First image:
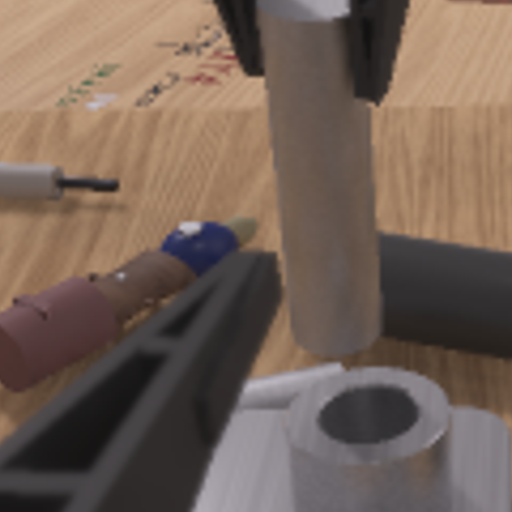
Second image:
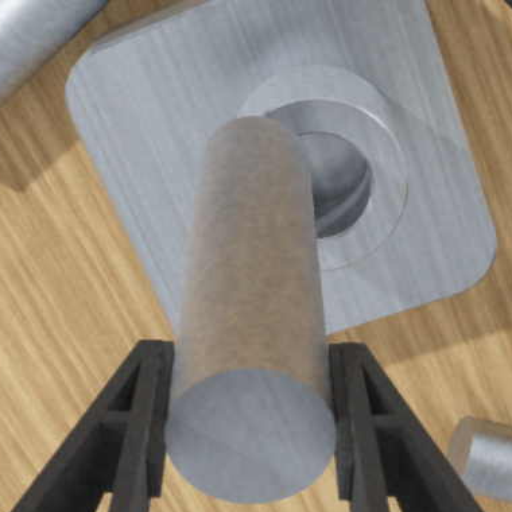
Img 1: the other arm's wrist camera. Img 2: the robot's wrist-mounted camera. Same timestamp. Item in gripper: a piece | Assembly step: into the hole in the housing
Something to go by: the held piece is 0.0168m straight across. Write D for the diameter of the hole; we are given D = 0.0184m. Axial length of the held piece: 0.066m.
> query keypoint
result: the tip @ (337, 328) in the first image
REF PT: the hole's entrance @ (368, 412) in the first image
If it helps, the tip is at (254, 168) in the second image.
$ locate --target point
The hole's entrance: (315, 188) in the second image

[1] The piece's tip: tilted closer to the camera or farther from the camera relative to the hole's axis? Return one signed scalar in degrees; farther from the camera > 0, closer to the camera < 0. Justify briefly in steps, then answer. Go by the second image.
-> Tip at (254, 168)
50 mm back along its center line: (251, 348)
If it were straight, that would be at (232, 319)
The difference has a component of 28.3 px farther from the camera
At about 8.0 px/mm, that's 28.3 / 8.0 = 3.5 mm
Its back end leans asin(3.5 / 50) = 4° that way, so its tip points closer to the camera
=> -4
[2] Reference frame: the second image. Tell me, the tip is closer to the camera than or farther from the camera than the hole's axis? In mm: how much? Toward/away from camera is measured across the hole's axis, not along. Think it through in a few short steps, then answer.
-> The second image: tip at (254, 168), hole at (315, 188)
The first image: tip at (337, 328), hole at (368, 412)
Let g be the gap along the axis, d the offset away from the second image's camera, and s the offset to the right in the second image
s ≈ -9.9 mm
In the second image it looks -3.2 mm out along the axis: 0.34 g + 0.94 d + 0.08 s = -3.2
In the first image it looks 16.2 mm out along the axis: 0.81 g - 0.5 d - 0.31 s = 16.2
Solving: g = 12.0 mm, d = -6.9 mm
=> closer, 6.9 mm
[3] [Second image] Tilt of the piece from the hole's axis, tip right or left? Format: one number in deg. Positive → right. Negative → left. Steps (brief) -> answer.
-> Tip at (254, 168)
50 mm back along its center line: (251, 348)
If it were straight, that would be at (232, 319)
The difference has a component of 19.7 px right
At about 9.07 px/mm, that's 19.7 / 9.07 = 2.2 mm
Its back end leans asin(2.2 / 50) = 3° that way, so its tip points left
=> -3
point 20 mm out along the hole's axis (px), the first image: (362, 321)
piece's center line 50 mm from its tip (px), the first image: (317, 90)
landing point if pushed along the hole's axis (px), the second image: (257, 144)
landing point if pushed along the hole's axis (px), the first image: (341, 380)
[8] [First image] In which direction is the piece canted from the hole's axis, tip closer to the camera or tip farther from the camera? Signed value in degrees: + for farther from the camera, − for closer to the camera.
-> 5
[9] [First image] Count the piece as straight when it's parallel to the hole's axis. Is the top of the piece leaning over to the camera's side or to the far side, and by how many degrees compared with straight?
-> To the camera's side, 5 degrees.
